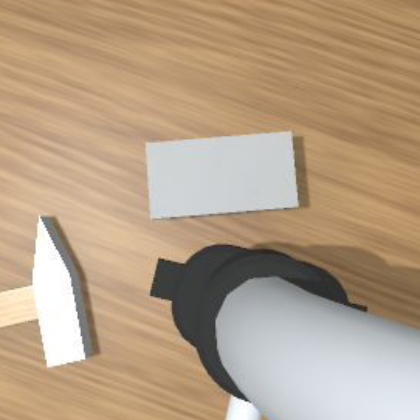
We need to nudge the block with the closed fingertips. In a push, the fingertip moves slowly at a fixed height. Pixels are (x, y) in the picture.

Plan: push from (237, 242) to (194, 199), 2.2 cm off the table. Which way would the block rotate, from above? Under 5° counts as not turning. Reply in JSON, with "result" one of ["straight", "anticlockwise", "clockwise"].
{"result": "clockwise"}
